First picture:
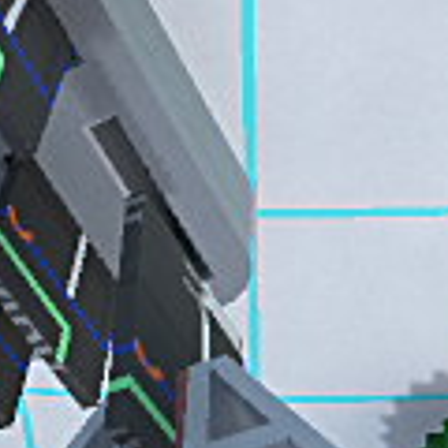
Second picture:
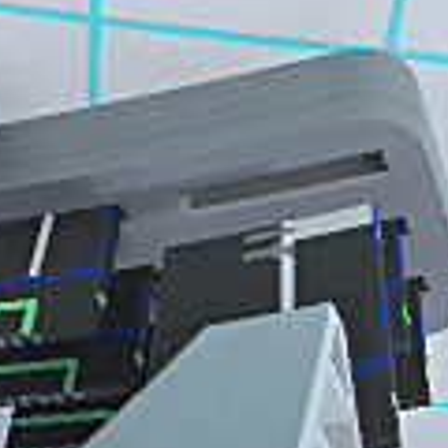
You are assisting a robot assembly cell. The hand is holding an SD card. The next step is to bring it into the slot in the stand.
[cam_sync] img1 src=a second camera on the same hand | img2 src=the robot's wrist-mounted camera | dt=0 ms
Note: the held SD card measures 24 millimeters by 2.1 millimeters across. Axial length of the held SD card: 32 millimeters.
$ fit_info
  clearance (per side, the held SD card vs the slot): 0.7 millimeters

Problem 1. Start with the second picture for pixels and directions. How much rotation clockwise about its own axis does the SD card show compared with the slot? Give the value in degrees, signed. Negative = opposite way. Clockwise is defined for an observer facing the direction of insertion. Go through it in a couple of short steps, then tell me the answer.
Across its leading end, its midline runs from [168, 253] to [377, 208]
Matched to the slot, that would run from [168, 253] to [377, 208]
So it's rolled about 0°
Answer: 0

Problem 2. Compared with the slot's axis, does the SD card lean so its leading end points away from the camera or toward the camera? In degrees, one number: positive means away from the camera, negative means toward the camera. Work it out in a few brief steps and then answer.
If it were straight, the SD card would be seen about 46° from end-on
It's seen about 42° from end-on
Its rear end leans 46 - 42 = 4° toward the camera, so its leading end points away from the camera
Answer: 4

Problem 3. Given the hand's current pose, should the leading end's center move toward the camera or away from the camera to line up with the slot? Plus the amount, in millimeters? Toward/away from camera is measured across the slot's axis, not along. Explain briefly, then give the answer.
The second picture: leading end at [270, 232], slot at [281, 185]
The first picture: leading end at [187, 271], slot at [150, 205]
Let g be the gap along the axis, d the offset away from the second picture's camera, and s the offset to the right in the second picture
s ≈ -1.0 mm
In the second picture it looks 5.3 mm out along the axis: 0.68 g + 0.73 d = 5.3
In the first picture it looks 5.1 mm across the axis (right is positive): -0.96 d + 0.29 s = 5.1
Solving: g = 13.8 mm, d = -5.6 mm
Answer: 5.6 mm away

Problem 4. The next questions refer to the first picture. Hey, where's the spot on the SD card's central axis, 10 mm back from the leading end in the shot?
[186, 334]

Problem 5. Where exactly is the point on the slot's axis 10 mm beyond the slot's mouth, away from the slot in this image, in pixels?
[141, 258]

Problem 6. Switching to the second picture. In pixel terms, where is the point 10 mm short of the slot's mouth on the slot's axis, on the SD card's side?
[279, 243]

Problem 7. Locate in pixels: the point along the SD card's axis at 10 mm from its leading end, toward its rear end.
[268, 296]

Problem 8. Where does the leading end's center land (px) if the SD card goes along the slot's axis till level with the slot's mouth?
[274, 150]

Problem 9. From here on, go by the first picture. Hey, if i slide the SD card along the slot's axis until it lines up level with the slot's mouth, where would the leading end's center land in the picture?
[196, 196]

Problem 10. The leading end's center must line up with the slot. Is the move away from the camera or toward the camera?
away
